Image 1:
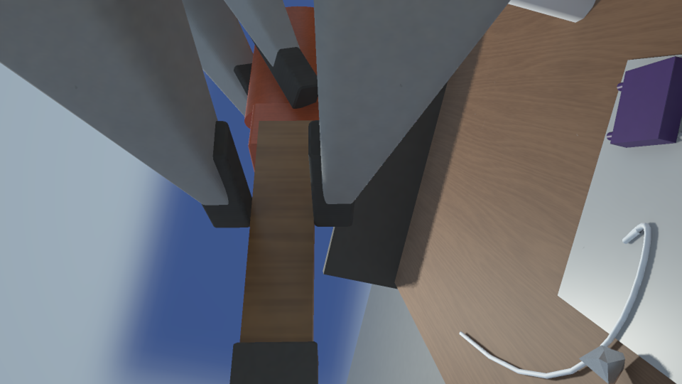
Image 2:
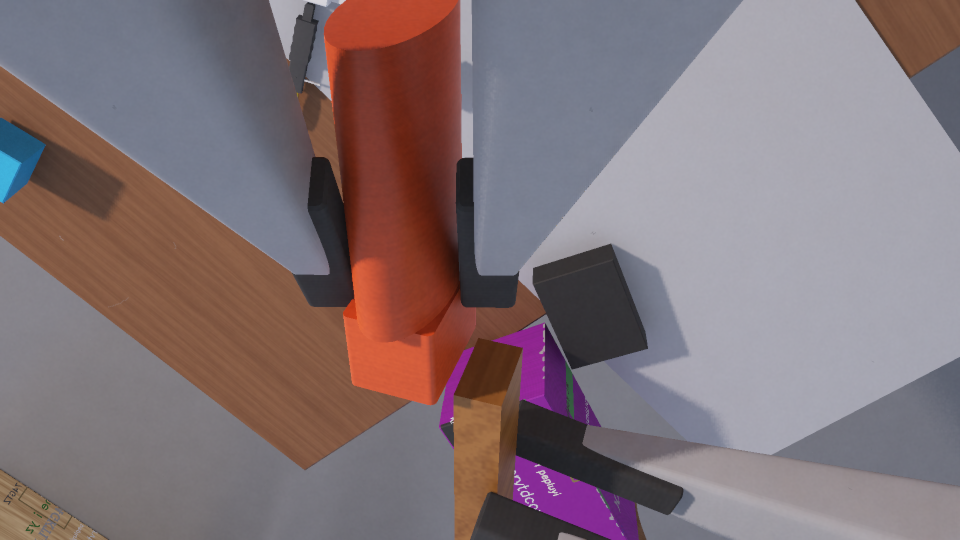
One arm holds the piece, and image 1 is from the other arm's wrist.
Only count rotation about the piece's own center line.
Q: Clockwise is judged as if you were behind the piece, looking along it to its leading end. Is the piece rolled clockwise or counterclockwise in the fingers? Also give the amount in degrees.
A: 18.8° clockwise
